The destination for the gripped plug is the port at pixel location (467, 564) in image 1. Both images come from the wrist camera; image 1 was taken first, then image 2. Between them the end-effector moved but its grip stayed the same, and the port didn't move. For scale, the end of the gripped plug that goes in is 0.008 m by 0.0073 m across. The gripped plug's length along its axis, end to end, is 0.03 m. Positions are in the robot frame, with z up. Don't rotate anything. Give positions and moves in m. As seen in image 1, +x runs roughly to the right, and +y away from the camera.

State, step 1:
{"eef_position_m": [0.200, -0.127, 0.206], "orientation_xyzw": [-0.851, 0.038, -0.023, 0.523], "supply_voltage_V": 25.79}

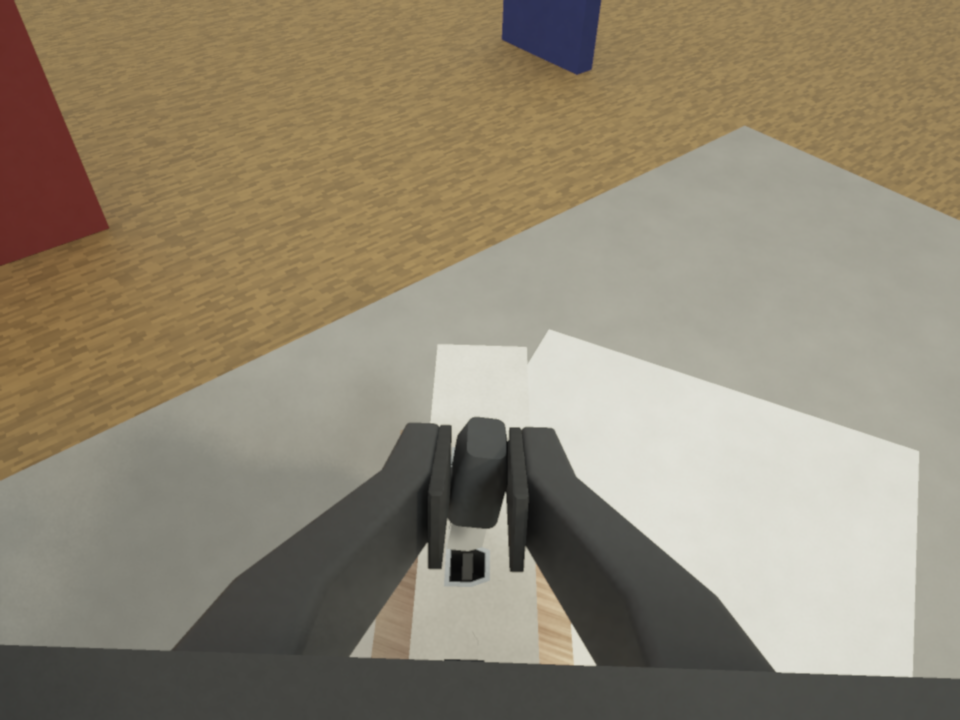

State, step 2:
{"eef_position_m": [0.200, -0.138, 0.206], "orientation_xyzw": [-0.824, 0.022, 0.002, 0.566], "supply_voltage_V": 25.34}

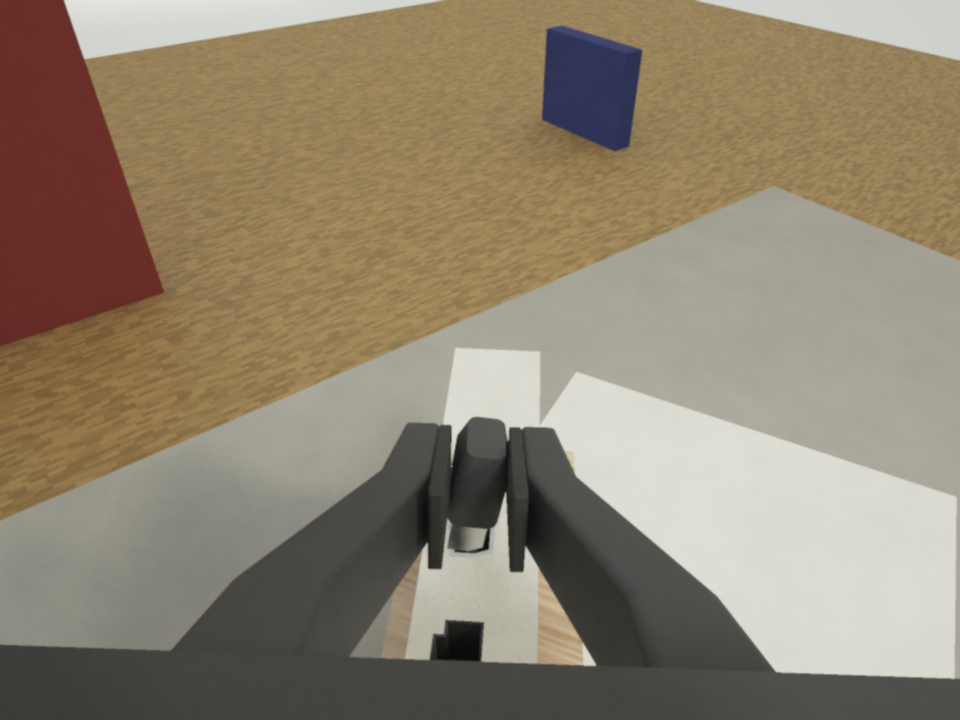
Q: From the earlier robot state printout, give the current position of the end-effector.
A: [0.200, -0.138, 0.206]
